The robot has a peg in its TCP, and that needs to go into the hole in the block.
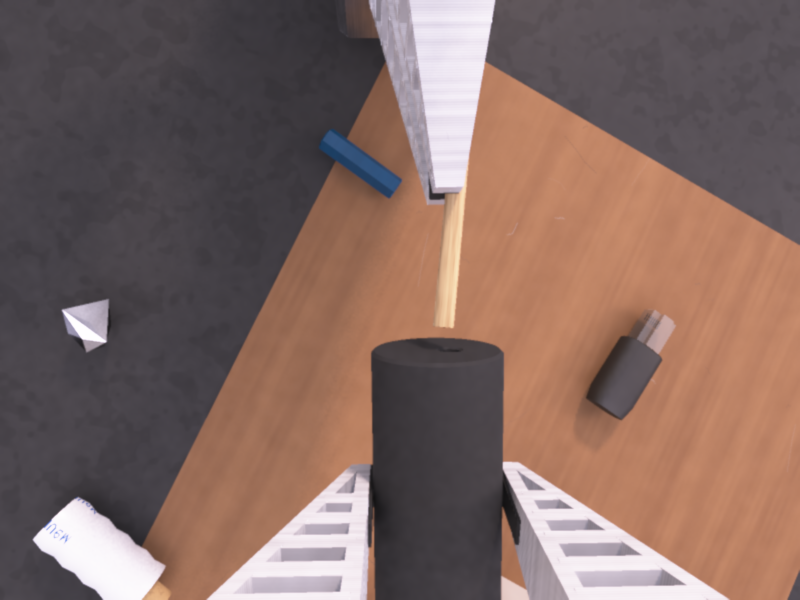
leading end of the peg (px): (443, 327)
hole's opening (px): (449, 349)
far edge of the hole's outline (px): (449, 347)
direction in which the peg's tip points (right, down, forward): [-0.10, 0.99, -0.06]
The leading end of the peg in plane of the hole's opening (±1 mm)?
no
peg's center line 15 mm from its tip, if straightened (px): (443, 259)
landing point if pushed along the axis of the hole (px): (443, 349)
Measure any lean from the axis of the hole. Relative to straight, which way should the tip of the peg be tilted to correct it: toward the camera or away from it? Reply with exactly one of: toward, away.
away
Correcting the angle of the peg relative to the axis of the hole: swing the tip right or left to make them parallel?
right
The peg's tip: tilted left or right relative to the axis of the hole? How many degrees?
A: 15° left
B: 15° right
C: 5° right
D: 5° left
D
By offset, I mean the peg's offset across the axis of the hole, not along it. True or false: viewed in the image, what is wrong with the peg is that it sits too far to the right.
False
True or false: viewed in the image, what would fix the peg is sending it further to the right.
True
